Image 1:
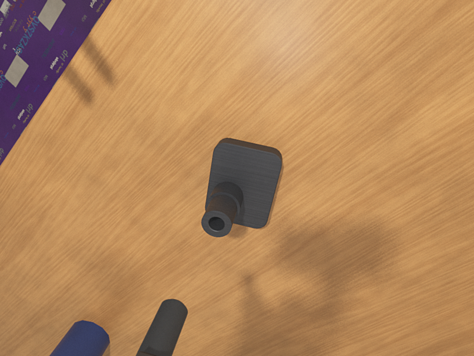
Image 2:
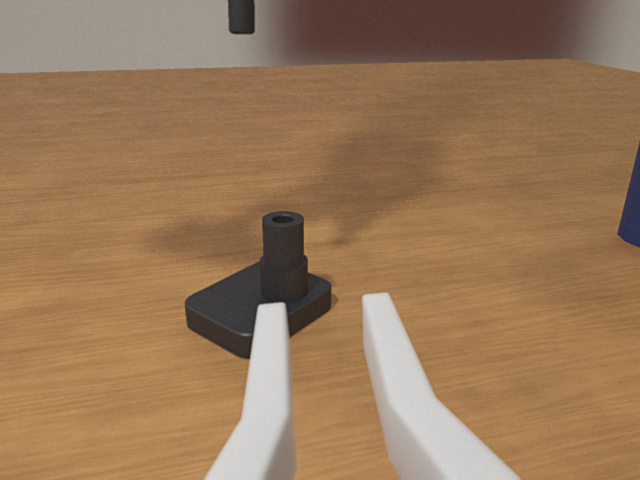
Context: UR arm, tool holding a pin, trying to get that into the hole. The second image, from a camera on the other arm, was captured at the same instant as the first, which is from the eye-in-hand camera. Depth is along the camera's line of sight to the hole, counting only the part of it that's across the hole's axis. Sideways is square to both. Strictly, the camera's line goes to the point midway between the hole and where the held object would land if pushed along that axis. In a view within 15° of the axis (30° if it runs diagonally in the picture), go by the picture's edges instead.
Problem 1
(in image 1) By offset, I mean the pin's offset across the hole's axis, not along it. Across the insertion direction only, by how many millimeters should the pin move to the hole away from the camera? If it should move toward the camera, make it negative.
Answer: +20.4 mm
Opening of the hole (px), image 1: (216, 224)
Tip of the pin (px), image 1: (175, 307)
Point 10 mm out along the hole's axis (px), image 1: (212, 233)
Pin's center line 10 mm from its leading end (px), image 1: (164, 331)
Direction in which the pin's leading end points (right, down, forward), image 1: [0.17, -0.43, 0.89]
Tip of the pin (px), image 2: (242, 33)
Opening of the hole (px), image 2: (282, 218)
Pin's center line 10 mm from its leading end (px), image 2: (241, 6)
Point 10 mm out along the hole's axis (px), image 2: (282, 199)
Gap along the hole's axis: 85.5 mm
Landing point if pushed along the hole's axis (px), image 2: (251, 231)
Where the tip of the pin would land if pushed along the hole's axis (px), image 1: (222, 197)
